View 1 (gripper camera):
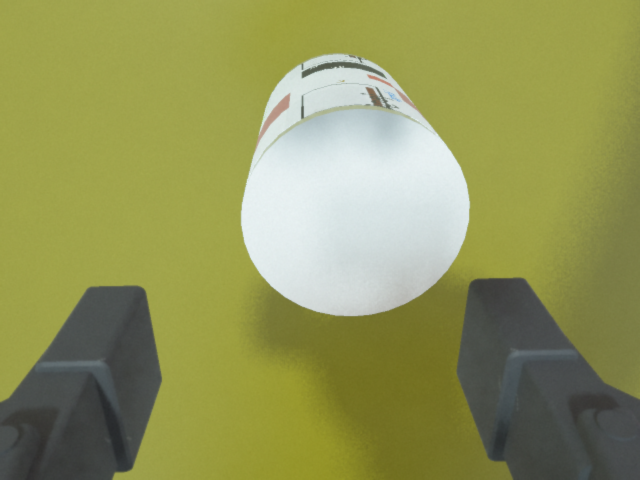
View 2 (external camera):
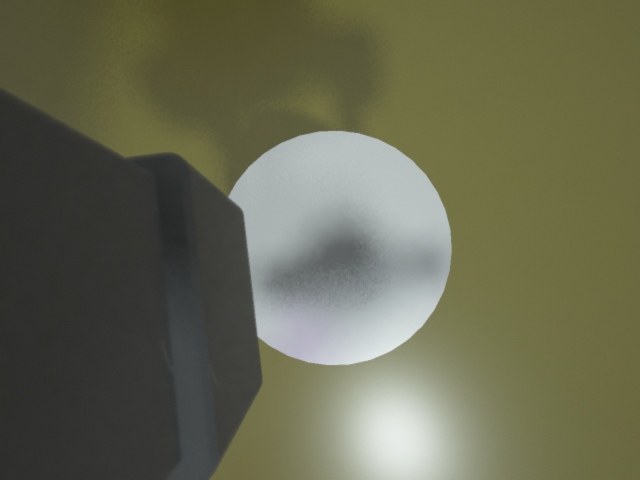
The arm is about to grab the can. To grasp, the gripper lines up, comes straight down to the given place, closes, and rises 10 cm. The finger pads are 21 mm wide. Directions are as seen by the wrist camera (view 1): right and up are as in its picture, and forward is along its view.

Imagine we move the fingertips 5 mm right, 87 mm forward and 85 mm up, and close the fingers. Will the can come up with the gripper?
No.
